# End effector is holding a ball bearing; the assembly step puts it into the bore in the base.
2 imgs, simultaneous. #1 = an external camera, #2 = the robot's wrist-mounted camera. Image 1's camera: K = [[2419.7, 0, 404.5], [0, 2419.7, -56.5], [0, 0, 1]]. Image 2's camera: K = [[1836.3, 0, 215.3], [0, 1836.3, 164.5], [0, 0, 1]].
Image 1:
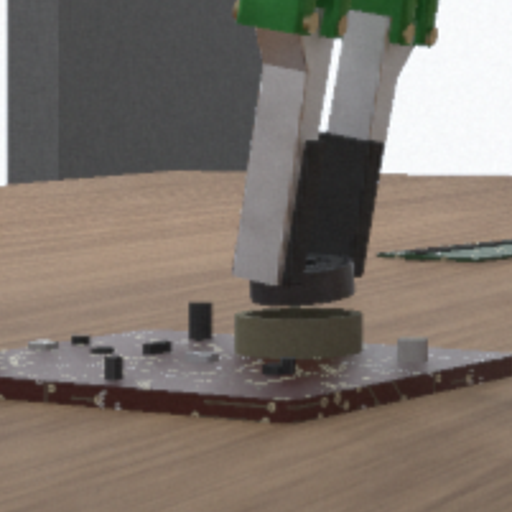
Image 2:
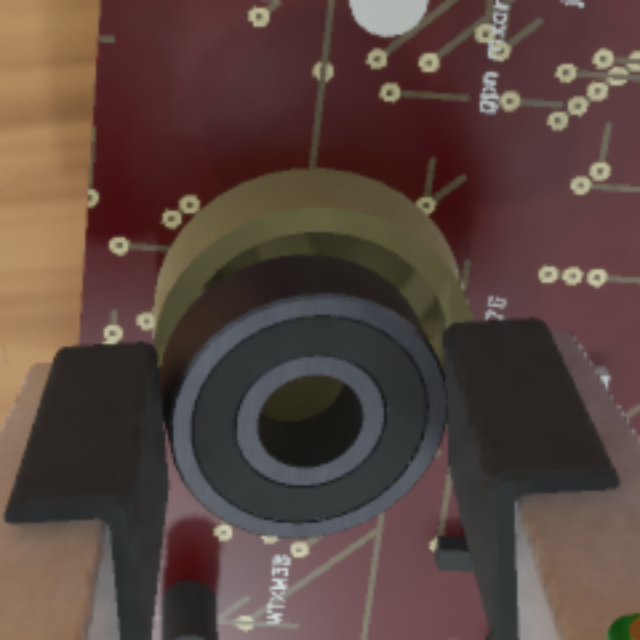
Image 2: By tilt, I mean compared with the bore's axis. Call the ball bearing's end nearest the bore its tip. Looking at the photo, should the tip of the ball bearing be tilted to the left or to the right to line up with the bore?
To the right.
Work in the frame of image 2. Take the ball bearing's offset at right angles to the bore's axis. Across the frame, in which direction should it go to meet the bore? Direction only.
right
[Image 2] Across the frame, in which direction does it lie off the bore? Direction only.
left
